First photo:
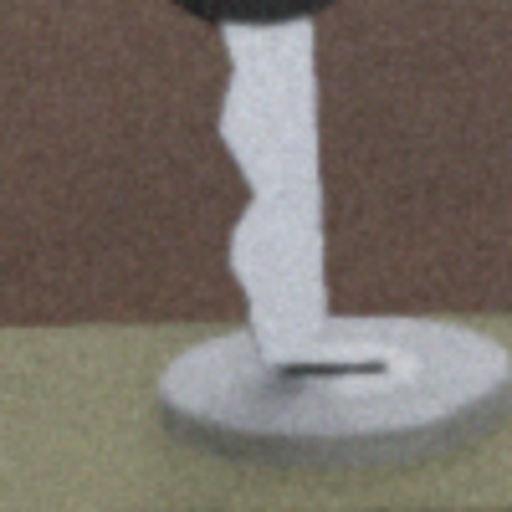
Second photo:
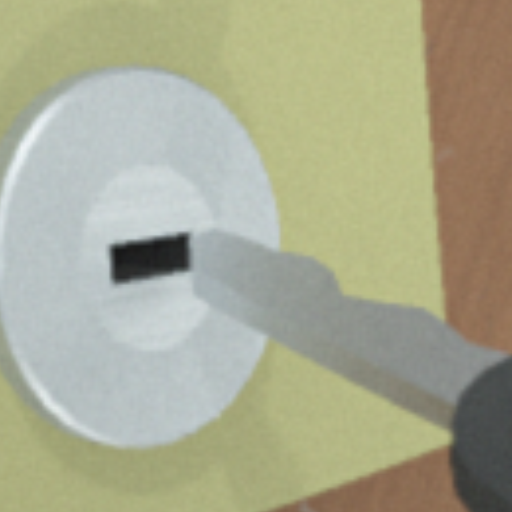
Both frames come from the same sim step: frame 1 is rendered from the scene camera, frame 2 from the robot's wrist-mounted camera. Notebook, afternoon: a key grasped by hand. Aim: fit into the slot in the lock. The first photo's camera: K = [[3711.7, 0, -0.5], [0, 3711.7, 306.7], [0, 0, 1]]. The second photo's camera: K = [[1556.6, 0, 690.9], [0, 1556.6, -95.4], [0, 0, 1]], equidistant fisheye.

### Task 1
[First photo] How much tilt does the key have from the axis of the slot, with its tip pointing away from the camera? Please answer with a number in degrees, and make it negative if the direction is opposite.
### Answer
-20

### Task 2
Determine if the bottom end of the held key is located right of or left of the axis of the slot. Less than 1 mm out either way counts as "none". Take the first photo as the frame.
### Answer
Left

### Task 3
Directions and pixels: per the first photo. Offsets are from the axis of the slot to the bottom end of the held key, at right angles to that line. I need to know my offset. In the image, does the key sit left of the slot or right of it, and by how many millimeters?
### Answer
Left of it, 4 mm

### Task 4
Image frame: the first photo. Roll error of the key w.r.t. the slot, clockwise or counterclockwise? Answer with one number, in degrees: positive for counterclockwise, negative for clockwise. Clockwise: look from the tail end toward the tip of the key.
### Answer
15

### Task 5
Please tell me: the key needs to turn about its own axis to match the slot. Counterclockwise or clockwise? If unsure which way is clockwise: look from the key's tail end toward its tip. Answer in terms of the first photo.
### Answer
Clockwise

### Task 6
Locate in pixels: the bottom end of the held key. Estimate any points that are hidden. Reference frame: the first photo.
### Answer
(277, 364)

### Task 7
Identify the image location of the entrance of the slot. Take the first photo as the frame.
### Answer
(334, 369)

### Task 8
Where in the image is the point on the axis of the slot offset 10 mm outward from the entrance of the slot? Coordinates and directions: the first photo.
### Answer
(327, 248)

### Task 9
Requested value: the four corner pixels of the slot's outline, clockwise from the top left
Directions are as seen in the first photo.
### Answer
(284, 365), (387, 362), (385, 374), (281, 377)

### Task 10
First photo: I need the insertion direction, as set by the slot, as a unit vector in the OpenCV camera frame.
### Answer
[0.08, 0.95, 0.30]

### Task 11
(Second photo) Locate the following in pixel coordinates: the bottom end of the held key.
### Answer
(201, 247)

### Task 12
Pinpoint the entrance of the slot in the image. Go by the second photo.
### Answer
(151, 257)

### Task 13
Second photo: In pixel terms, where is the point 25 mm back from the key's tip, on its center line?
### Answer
(463, 381)

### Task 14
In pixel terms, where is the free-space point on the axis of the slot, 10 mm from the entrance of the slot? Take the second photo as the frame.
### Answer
(246, 264)

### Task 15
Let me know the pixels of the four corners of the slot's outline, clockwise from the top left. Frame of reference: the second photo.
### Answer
(107, 244), (190, 231), (194, 270), (111, 285)

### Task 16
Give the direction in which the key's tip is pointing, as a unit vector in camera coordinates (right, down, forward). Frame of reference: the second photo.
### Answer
[-0.86, -0.23, 0.46]

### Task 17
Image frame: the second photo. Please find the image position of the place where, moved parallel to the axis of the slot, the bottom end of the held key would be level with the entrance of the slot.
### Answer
(195, 247)

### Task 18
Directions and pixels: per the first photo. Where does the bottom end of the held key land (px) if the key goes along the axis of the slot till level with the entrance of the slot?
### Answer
(278, 372)

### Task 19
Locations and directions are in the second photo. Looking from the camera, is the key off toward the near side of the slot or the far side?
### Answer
Far side

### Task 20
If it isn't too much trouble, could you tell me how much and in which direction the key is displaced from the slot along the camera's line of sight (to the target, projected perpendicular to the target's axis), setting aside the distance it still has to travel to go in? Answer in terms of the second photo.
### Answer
4 mm away from the camera
